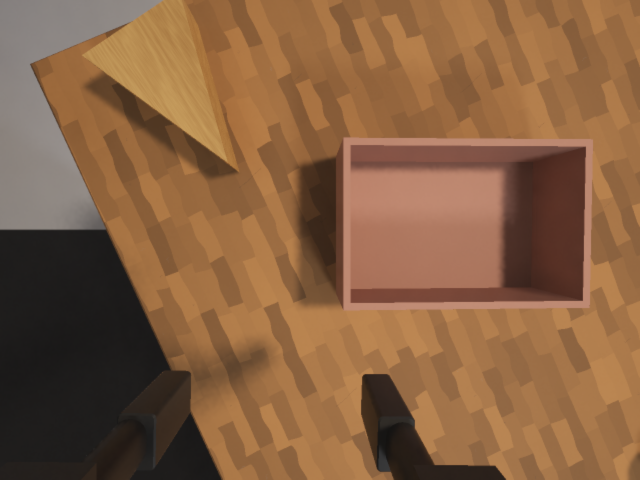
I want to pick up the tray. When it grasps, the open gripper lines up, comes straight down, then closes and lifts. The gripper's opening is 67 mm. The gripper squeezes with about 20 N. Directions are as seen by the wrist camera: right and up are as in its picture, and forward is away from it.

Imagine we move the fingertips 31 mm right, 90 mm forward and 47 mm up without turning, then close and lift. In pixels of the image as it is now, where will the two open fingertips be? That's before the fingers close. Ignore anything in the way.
[289, 259] and [393, 262]

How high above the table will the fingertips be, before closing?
17 mm

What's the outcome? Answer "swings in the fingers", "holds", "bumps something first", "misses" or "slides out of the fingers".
holds

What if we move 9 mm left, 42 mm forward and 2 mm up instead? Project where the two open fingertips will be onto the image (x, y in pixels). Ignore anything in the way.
[202, 353] and [334, 355]

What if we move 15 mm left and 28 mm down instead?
[153, 464] and [324, 465]

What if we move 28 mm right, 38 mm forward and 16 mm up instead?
[275, 328] and [408, 331]
